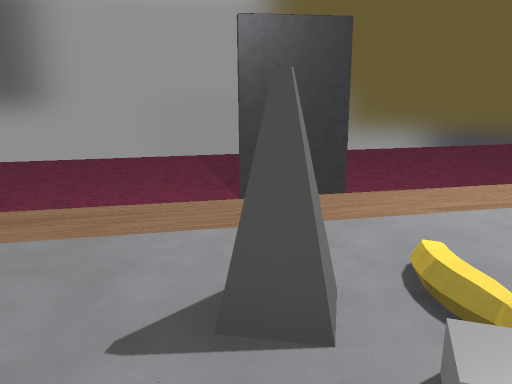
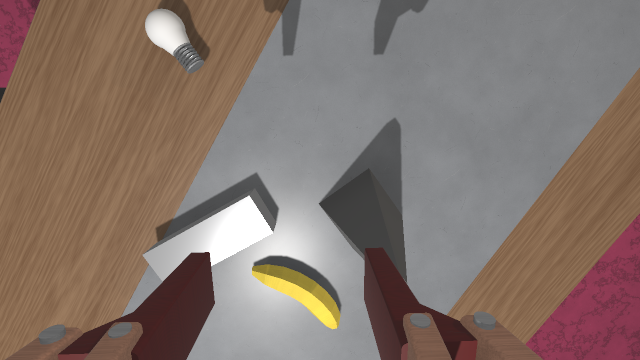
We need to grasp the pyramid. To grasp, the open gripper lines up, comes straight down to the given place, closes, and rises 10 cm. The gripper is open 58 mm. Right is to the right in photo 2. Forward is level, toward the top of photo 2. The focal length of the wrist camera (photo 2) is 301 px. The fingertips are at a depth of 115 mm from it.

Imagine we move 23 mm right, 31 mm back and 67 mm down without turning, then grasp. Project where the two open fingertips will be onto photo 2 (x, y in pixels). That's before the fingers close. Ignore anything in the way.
(288, 264) and (380, 262)

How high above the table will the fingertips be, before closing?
105 mm

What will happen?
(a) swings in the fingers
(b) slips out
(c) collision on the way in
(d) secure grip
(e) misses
c

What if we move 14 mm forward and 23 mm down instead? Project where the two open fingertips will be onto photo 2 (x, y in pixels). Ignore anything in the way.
(226, 223) and (356, 220)

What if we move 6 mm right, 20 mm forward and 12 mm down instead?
(233, 216) and (375, 213)
